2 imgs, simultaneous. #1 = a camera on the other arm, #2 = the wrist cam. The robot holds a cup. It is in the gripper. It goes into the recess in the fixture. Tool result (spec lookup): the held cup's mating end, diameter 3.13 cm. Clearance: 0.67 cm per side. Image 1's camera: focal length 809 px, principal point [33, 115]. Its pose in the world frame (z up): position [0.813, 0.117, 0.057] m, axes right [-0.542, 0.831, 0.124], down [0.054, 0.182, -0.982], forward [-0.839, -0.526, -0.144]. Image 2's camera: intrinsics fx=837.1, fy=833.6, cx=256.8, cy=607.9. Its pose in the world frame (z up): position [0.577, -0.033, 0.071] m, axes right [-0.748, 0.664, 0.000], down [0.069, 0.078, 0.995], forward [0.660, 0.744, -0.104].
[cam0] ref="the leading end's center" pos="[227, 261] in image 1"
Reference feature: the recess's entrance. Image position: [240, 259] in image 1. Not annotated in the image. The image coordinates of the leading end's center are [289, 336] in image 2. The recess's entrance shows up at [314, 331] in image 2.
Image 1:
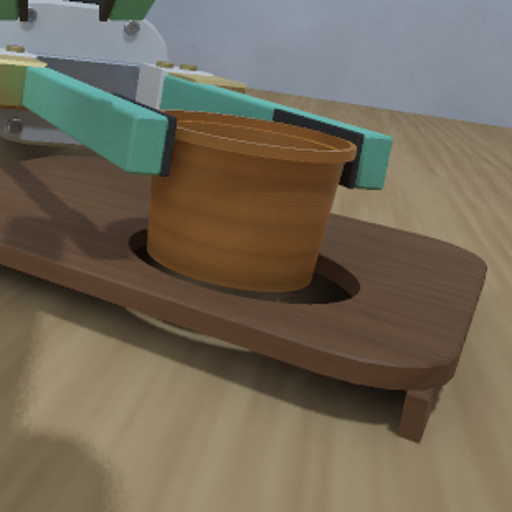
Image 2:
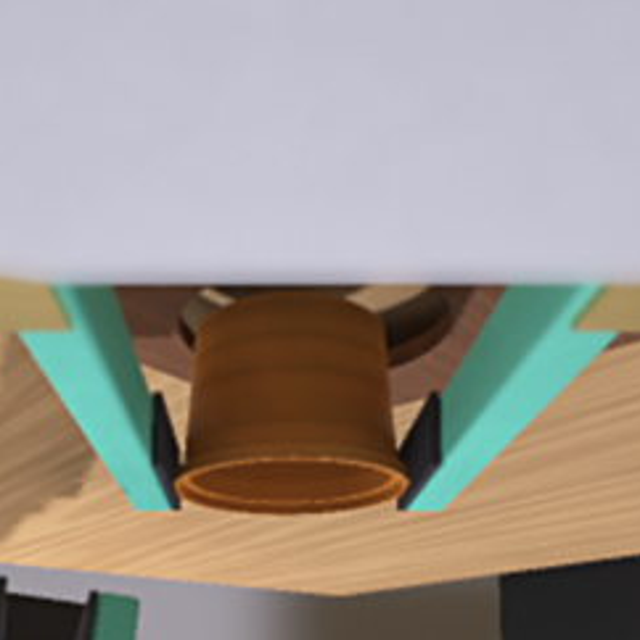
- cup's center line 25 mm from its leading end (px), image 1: [248, 135]
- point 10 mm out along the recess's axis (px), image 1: [248, 211]
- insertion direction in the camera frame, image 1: [-0.12, 0.98, 0.14]
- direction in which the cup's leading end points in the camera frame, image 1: [-0.13, 0.98, 0.14]
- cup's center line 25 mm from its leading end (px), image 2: [290, 482]
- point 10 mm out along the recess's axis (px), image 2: [314, 389]
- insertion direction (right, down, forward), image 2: [0.00, -0.99, 0.10]
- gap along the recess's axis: 0 mm
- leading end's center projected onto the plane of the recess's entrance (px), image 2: [289, 335]
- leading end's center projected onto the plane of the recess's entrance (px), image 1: [226, 262]
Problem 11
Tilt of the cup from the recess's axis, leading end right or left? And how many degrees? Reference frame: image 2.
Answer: left, 0.1°
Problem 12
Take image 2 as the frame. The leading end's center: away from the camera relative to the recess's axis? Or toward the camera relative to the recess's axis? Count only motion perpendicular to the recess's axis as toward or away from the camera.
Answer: away
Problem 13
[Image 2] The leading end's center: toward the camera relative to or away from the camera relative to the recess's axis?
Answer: away
